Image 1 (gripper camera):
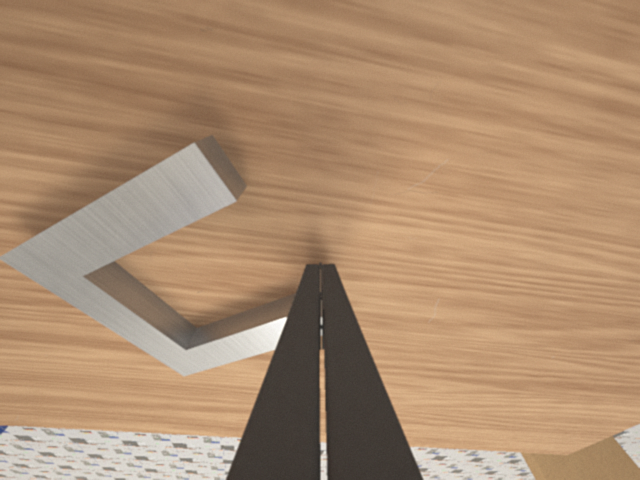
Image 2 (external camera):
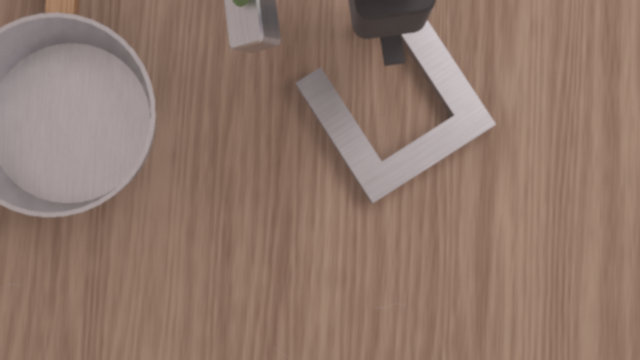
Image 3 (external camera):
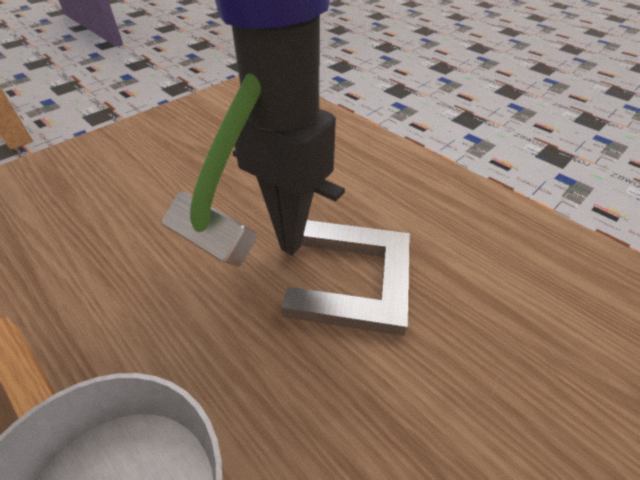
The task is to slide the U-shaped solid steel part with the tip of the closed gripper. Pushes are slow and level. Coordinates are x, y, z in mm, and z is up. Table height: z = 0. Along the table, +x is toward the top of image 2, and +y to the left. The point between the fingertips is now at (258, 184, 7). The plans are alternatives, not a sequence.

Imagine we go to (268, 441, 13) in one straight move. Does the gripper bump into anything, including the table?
Yes

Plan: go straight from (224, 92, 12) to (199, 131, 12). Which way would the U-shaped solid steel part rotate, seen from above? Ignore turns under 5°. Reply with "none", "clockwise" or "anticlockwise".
none

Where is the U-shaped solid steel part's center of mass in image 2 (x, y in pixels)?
(401, 116)

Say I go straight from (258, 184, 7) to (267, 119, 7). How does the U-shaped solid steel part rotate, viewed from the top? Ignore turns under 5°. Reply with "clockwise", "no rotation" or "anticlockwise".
clockwise

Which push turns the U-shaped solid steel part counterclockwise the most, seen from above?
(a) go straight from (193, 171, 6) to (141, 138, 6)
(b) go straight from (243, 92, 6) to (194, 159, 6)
(b)

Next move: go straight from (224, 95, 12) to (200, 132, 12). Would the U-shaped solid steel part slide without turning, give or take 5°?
Yes

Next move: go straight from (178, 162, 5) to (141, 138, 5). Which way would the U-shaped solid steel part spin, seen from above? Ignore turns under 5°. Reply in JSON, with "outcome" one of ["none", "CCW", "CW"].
{"outcome": "none"}

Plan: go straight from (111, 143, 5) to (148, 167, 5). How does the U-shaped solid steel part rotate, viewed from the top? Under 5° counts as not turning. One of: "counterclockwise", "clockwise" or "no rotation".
clockwise

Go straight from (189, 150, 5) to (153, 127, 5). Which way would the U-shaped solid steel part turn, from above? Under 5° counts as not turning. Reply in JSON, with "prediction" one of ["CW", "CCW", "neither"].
{"prediction": "CW"}
